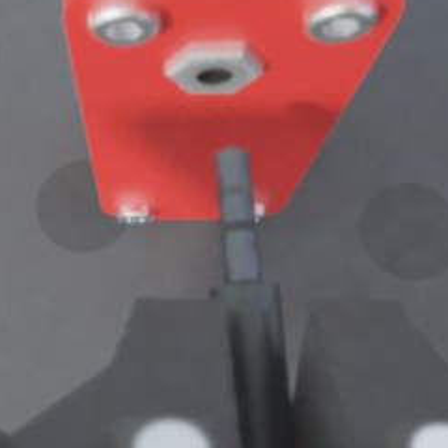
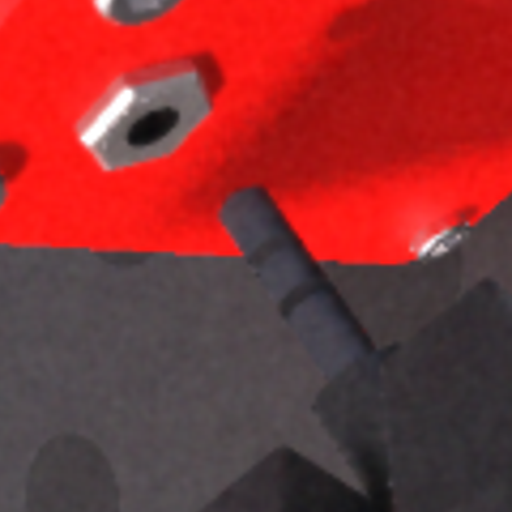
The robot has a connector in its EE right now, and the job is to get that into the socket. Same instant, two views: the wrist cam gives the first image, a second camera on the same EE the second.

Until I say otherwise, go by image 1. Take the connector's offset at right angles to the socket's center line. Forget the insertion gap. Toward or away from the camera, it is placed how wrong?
Too far away from the camera
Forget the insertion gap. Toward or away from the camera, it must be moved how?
Toward the camera
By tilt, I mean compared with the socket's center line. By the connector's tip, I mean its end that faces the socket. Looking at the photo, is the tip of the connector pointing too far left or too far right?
It's pointing too far left.
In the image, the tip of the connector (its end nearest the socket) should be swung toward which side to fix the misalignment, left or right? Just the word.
right
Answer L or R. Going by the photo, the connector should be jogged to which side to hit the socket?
L
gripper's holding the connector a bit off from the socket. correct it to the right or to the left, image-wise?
to the left
